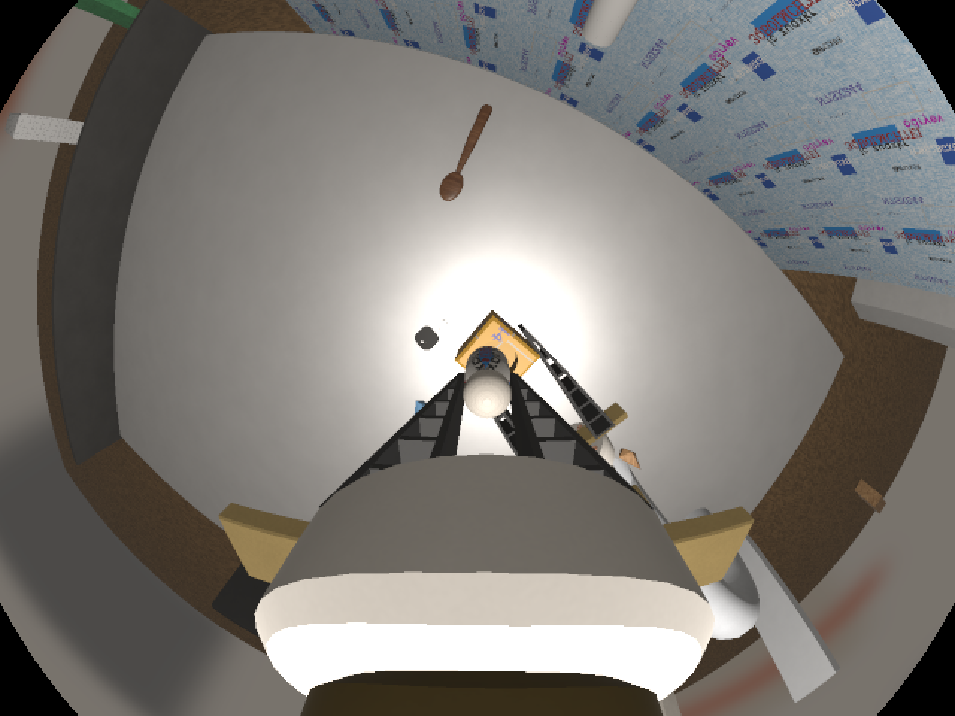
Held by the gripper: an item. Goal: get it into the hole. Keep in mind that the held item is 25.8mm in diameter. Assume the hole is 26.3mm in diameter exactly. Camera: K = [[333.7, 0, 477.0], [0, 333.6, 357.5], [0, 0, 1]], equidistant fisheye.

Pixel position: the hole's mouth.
(497,360)
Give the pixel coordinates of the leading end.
(487,366)
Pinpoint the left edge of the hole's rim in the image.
(476,360)
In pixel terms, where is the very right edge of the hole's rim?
(517,360)
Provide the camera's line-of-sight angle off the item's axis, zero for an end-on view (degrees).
15
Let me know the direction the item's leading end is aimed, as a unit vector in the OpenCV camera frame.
[0.03, -0.24, 0.97]
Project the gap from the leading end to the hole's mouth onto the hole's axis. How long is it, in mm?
Hard to tell when looking along the axis: roughly 0 to 18 mm. A look from the side would settle it.
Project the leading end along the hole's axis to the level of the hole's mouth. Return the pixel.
(487,362)
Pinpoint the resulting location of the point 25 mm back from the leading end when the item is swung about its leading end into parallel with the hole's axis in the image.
(487,378)
